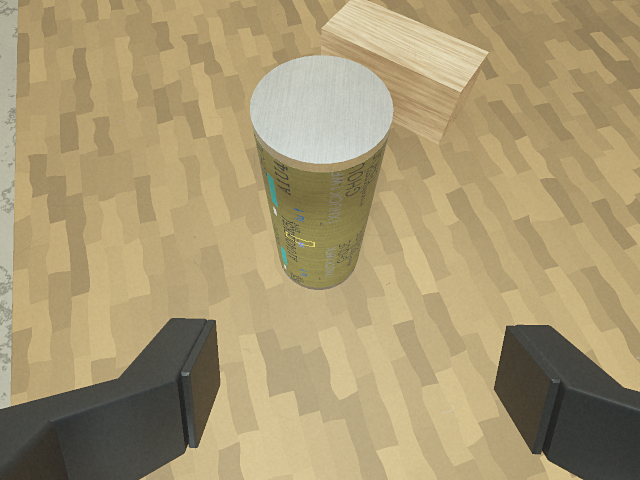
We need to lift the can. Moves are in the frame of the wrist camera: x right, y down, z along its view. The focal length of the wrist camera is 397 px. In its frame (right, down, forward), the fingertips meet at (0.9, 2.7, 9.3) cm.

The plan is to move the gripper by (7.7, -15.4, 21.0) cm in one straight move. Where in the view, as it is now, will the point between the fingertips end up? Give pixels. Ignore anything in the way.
(432, 73)

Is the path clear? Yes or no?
No

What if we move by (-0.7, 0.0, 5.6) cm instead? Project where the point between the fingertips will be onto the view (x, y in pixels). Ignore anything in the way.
(326, 311)

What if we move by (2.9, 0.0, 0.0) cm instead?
(480, 353)

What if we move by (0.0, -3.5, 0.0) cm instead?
(359, 205)
